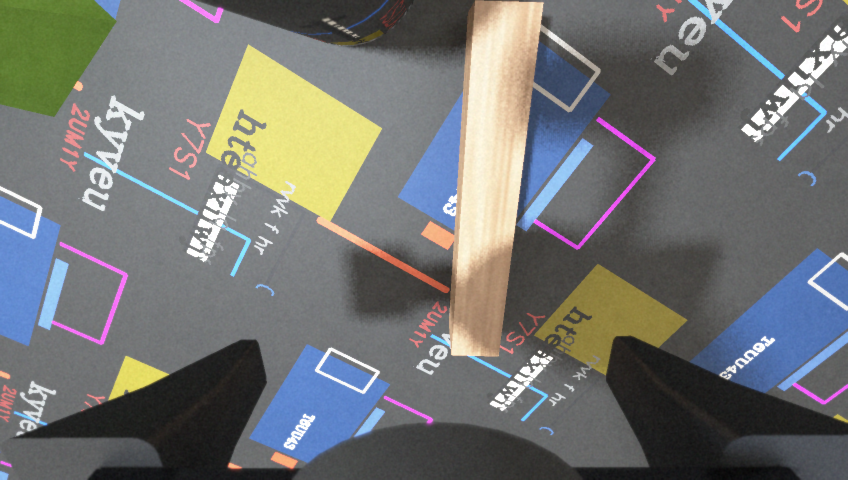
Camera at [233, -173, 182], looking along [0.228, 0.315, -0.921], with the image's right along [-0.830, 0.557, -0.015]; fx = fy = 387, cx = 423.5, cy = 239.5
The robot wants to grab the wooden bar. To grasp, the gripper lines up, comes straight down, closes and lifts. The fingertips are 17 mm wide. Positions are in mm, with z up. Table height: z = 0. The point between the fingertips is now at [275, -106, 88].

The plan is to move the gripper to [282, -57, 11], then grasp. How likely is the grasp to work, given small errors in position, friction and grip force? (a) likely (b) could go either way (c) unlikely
a

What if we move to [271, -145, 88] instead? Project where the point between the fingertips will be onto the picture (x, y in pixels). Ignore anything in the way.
[367, 254]

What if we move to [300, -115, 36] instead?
[373, 289]
